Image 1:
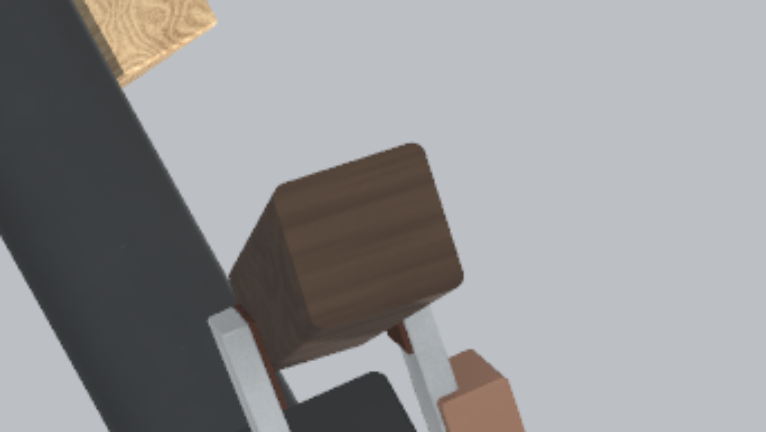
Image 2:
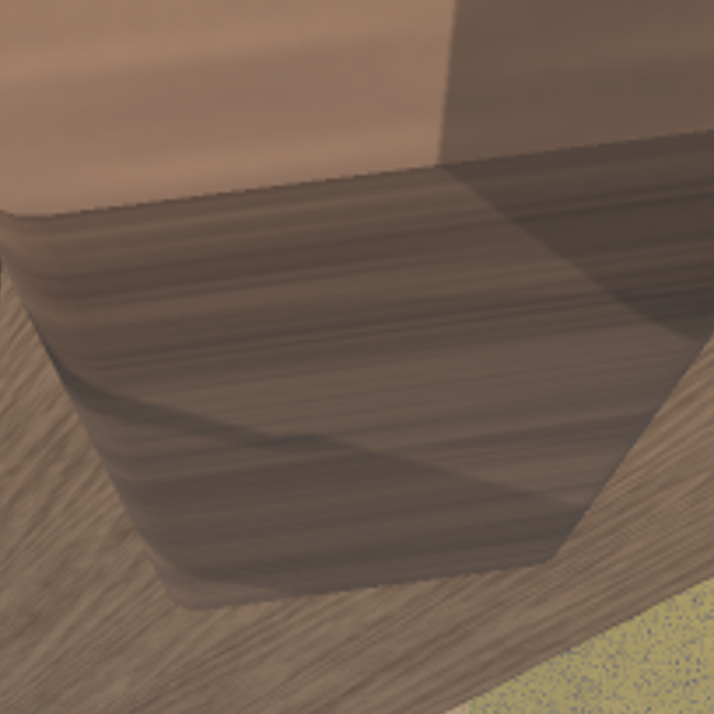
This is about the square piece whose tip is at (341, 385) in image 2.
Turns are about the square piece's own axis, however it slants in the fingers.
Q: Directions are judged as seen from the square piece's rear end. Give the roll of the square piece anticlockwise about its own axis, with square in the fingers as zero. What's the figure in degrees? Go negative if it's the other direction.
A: 7
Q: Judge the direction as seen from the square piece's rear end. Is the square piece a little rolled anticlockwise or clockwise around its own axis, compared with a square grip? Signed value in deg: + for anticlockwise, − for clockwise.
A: 7
